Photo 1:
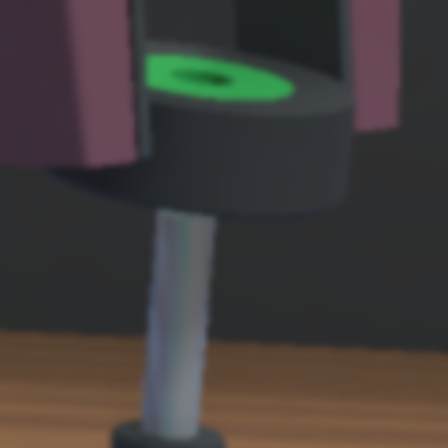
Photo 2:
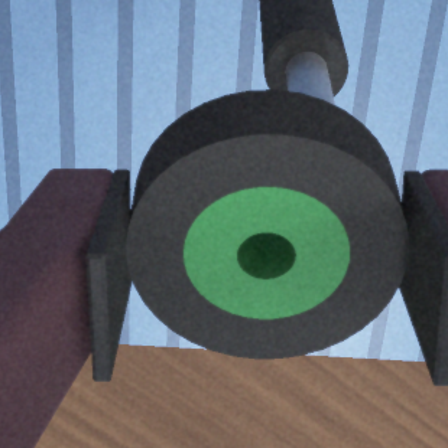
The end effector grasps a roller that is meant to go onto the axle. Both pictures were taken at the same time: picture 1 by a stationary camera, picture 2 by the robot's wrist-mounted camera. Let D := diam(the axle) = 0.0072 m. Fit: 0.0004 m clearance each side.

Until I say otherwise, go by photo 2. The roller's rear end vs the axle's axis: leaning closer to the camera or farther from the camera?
farther
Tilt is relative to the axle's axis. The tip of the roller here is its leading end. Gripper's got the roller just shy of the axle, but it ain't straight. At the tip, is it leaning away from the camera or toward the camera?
Toward
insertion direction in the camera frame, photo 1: [-0.10, 0.95, 0.31]
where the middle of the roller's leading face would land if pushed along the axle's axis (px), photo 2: (263, 182)
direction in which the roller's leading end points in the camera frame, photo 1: [-0.15, 0.93, 0.34]
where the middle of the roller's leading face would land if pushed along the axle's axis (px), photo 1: (185, 229)
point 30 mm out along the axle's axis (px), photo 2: (337, 260)
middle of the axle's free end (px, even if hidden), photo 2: (318, 145)
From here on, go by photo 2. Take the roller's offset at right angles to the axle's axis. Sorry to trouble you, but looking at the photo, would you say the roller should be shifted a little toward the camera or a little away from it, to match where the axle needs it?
toward
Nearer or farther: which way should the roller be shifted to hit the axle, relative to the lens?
Nearer
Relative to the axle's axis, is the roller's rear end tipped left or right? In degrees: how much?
left, 0.7°
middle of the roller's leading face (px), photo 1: (189, 180)
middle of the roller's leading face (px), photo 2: (264, 202)
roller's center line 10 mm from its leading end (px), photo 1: (198, 100)
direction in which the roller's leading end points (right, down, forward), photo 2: [0.04, -0.57, 0.82]
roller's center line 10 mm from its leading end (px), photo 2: (265, 243)
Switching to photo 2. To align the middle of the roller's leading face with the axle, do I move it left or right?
right
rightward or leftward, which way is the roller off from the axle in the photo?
leftward
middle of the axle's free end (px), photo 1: (186, 213)
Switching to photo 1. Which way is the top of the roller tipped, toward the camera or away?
toward
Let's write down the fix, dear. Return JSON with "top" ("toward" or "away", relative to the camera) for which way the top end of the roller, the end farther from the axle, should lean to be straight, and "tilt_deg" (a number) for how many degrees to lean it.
{"top": "away", "tilt_deg": 2.2}
